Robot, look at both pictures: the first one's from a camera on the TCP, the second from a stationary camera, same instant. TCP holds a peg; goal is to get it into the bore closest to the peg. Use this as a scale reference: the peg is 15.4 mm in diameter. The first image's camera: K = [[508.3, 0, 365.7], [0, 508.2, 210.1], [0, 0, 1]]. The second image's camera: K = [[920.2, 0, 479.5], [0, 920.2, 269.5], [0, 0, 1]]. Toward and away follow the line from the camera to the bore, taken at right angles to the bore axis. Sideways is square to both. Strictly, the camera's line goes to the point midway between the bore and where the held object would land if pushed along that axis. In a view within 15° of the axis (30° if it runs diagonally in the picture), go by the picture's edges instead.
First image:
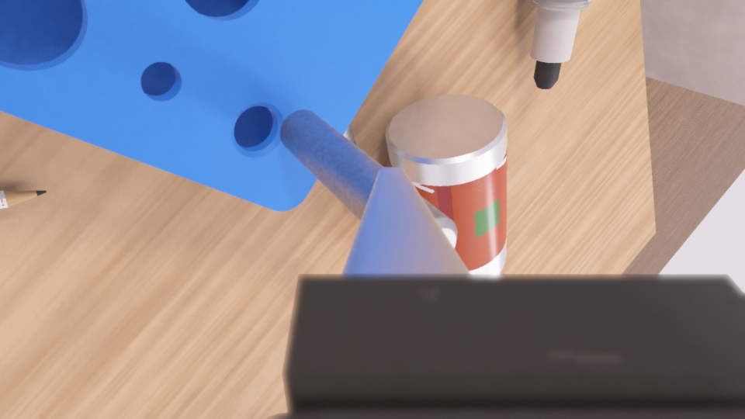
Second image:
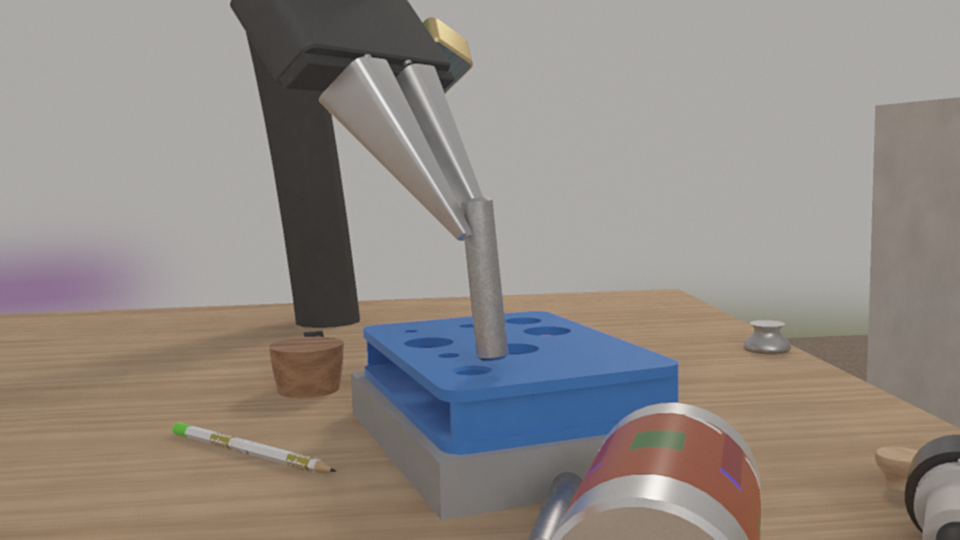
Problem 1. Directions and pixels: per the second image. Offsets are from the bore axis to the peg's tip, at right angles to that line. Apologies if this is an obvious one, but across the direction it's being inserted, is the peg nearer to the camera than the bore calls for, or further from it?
nearer

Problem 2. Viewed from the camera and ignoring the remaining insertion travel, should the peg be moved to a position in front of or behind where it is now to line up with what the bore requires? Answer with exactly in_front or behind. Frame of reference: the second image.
behind

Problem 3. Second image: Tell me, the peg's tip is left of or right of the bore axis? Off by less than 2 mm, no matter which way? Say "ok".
Right

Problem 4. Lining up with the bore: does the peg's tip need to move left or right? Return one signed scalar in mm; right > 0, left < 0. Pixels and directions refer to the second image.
-10.1

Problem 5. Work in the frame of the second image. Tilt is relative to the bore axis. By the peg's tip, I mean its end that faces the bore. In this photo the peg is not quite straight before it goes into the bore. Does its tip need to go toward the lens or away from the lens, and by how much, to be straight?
Away from the lens, 3°

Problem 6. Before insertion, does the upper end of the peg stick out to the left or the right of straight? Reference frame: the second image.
left

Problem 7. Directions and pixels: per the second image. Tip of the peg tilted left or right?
Right

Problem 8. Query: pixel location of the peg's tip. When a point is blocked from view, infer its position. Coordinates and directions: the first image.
[298, 129]

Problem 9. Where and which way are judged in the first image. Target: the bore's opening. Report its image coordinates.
[258, 130]

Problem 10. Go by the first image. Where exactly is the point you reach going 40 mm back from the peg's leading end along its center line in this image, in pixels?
[357, 180]

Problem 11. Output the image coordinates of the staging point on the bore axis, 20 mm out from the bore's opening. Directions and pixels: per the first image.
[287, 153]

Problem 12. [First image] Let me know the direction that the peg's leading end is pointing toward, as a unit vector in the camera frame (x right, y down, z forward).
[-0.51, -0.48, 0.71]

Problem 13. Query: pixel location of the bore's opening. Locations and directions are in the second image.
[472, 370]

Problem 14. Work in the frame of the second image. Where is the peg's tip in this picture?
[492, 358]

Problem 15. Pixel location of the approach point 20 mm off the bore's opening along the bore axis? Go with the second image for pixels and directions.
[471, 329]

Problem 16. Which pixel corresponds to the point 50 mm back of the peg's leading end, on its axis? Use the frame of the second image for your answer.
[482, 255]

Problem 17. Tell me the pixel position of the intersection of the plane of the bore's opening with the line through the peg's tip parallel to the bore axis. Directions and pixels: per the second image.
[493, 372]

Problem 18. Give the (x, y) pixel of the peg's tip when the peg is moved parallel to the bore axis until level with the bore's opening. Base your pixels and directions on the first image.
[288, 122]

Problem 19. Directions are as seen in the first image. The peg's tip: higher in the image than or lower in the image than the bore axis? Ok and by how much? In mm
Higher, 8.6 mm

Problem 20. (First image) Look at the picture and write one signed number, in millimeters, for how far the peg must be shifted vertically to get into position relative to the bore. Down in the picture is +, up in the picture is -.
+8.6 mm
